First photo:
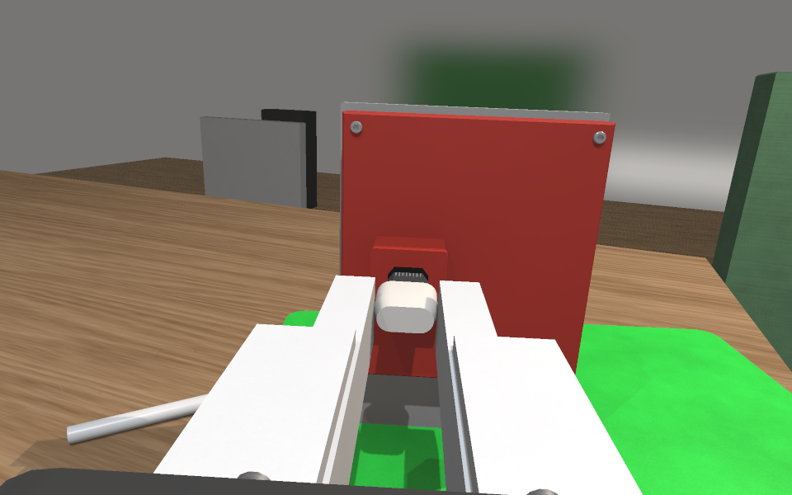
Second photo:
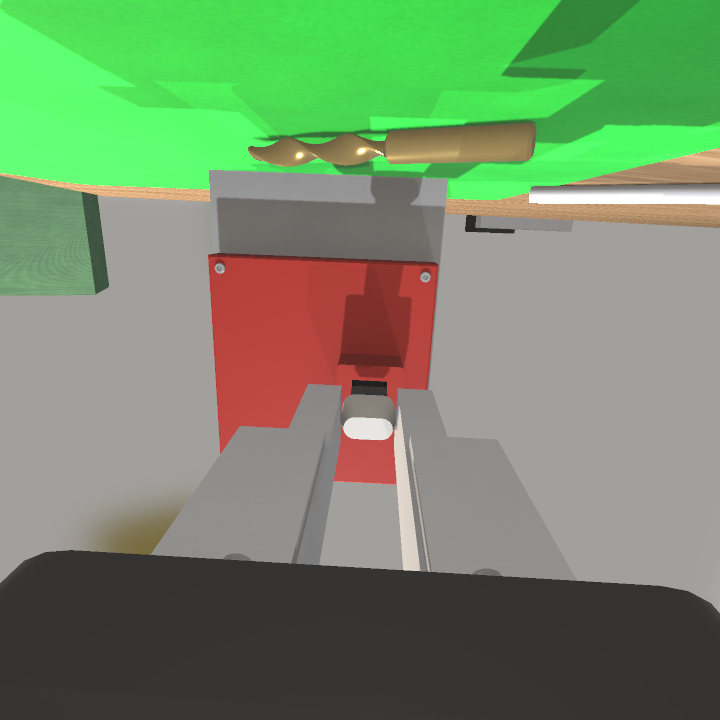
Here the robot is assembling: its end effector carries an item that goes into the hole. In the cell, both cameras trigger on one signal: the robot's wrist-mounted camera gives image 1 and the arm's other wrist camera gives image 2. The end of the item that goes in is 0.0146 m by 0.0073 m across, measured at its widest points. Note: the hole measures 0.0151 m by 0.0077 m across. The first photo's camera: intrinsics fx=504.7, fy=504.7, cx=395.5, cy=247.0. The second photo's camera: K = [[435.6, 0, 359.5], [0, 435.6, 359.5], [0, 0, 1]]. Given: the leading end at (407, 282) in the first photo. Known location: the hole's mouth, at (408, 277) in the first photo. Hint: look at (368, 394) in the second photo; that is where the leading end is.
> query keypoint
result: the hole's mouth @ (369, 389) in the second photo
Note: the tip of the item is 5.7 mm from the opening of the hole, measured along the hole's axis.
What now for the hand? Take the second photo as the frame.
It's lined up and straight, so slide it straight in.
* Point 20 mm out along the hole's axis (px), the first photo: (406, 297)
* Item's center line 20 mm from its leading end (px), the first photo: (406, 303)
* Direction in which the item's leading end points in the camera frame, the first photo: [0.05, -0.28, 0.96]
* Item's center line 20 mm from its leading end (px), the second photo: (368, 414)
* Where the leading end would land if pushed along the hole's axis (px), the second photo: (369, 389)
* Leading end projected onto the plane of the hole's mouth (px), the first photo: (408, 276)
